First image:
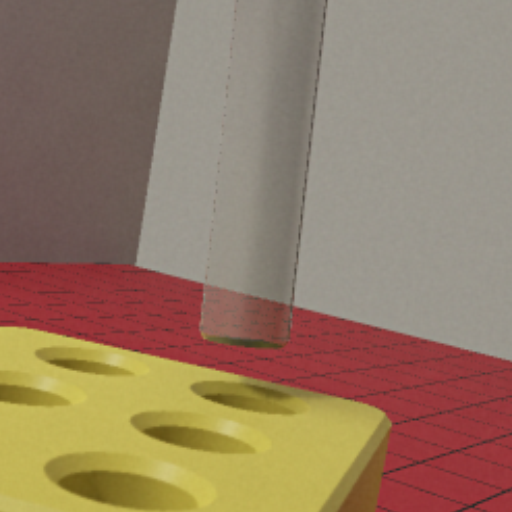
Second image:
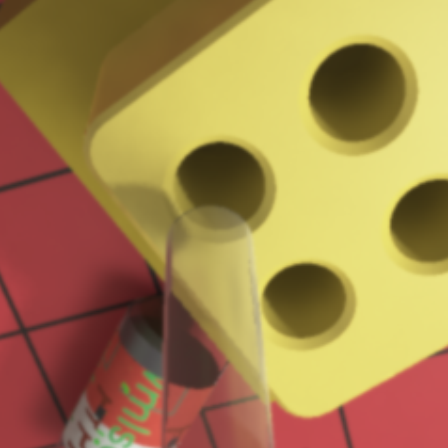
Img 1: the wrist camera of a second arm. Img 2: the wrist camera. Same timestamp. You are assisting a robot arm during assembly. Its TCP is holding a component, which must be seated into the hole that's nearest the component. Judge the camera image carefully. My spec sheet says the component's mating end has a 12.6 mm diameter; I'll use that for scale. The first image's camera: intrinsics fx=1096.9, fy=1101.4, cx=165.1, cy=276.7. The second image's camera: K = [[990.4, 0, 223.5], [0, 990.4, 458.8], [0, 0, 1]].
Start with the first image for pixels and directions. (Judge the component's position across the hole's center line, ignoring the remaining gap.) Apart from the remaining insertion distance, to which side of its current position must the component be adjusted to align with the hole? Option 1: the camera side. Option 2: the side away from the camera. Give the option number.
1
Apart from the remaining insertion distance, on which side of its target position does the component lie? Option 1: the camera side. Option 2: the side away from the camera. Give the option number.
2
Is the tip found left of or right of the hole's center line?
Left
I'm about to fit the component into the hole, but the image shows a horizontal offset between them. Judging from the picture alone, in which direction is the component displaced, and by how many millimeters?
Left, 2.2 mm.
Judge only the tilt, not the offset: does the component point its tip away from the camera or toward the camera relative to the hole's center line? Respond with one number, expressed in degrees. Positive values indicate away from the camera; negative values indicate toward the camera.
-3.1
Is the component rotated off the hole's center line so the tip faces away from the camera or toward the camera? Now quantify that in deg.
Toward, 3.1°
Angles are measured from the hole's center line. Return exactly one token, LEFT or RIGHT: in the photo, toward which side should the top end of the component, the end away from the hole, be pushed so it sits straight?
RIGHT
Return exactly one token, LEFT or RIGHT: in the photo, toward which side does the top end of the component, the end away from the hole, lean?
LEFT
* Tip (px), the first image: (243, 342)
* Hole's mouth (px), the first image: (250, 397)
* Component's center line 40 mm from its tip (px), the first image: (275, 54)
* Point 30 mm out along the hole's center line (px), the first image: (287, 178)
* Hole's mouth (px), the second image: (219, 191)
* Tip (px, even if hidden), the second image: (209, 241)
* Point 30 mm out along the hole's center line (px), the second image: (225, 288)
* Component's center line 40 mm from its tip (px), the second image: (216, 419)
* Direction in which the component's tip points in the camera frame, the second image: [-0.03, -0.67, 0.74]
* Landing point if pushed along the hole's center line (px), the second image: (208, 222)
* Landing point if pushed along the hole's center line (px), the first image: (235, 387)
